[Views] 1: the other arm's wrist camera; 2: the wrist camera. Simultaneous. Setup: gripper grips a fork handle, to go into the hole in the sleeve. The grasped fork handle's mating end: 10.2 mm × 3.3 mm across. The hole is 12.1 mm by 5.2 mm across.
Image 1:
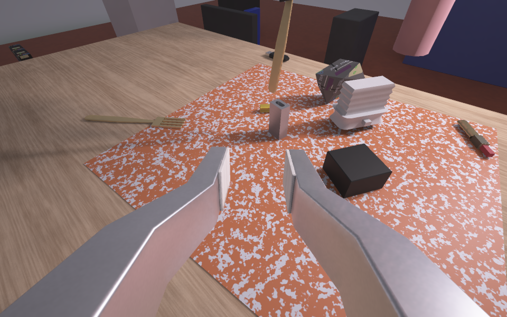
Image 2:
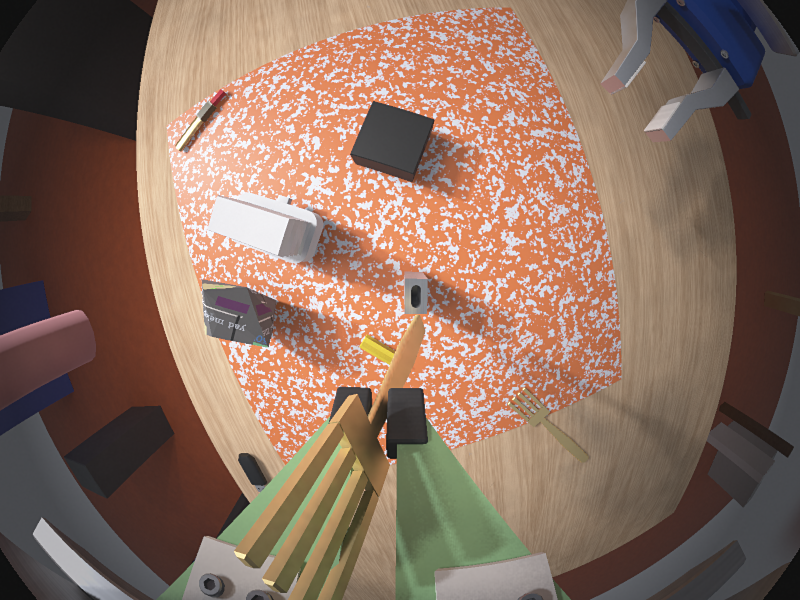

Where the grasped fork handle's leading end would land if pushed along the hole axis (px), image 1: [271, 99]
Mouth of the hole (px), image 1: [279, 103]
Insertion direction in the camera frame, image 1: [0.01, 0.71, 0.70]
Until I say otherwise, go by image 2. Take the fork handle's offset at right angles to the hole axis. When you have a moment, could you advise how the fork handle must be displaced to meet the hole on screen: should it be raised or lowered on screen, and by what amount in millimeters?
Raised, 11.4 mm
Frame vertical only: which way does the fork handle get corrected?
Toward the top
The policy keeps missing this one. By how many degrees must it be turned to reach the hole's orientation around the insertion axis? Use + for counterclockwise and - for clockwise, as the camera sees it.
-20°
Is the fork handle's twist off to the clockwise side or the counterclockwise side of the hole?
counterclockwise
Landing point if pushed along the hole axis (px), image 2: [419, 318]
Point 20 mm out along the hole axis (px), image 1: [281, 85]
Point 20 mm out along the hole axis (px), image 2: [418, 304]
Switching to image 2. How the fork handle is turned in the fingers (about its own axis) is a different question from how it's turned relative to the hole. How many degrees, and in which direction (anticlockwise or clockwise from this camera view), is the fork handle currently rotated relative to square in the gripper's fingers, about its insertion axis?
20°, anticlockwise
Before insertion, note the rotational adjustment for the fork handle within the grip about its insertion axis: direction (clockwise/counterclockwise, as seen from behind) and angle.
Clockwise, 20°
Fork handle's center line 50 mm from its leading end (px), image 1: [282, 38]
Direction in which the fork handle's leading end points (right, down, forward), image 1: [-0.13, 0.77, 0.63]
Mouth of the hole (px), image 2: [416, 296]
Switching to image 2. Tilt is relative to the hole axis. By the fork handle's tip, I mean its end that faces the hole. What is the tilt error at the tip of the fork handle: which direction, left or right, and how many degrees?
Right, 10°
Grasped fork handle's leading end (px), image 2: [420, 322]
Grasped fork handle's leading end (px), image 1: [271, 92]
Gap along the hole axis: 8.8 mm
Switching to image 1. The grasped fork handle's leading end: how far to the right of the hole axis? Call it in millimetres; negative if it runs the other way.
-9.1
